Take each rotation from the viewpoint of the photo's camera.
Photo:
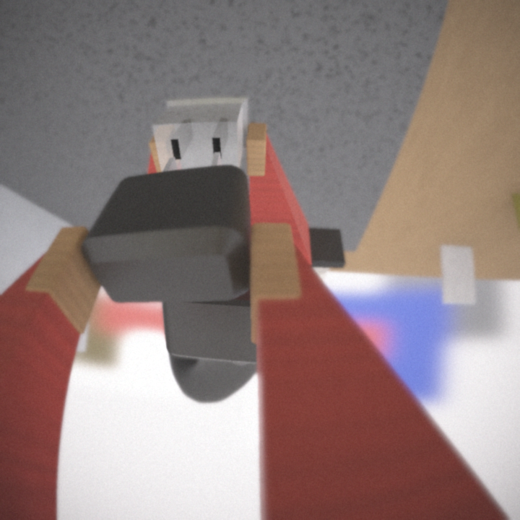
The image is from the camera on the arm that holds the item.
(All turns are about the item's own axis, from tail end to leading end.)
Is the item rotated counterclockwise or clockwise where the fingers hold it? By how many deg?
Counterclockwise, 5 degrees

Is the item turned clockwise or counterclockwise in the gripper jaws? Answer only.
Counterclockwise
